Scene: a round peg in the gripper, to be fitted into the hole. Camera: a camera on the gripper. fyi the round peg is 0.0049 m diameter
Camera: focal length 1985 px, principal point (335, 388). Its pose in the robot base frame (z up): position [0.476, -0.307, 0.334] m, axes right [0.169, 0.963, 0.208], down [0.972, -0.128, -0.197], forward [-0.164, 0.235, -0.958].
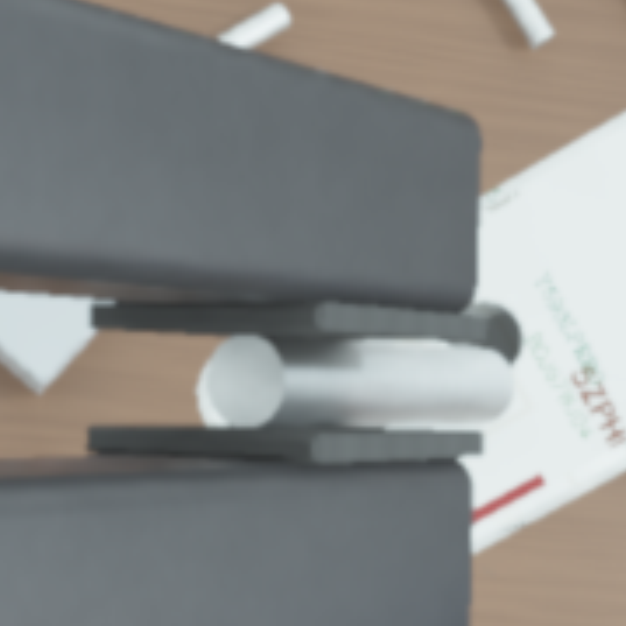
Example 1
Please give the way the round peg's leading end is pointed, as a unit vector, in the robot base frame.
[-0.05, 0.68, -0.73]
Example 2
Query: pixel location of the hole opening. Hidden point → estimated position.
(483, 340)
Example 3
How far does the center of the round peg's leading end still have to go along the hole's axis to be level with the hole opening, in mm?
Can't tell exactly when looking along the axis: roughly 6 to 21 mm. A look from the side would settle it.
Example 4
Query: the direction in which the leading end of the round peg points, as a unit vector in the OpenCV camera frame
[0.50, 0.01, 0.87]
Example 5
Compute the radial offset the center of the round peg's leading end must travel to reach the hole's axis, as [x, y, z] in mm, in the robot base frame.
[-4.0, -1.0, -0.1]
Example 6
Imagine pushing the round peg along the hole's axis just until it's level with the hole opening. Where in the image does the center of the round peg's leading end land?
(506, 392)
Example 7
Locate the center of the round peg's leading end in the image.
(480, 386)
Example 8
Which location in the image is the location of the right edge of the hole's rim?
(522, 339)
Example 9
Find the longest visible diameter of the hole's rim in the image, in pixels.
78
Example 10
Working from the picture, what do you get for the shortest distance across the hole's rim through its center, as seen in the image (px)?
77
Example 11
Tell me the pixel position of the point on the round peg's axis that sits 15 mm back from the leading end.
(366, 384)
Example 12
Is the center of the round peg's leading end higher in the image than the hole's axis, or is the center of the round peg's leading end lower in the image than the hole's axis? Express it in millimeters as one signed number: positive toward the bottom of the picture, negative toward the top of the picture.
+3.7
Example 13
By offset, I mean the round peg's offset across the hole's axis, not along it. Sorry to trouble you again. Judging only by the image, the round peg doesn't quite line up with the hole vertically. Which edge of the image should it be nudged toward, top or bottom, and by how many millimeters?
Top, 3.7 mm
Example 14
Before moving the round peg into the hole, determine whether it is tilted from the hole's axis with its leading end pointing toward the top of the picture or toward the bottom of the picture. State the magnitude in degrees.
1° up
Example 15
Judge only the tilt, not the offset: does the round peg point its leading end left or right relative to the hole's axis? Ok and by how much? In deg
18° right
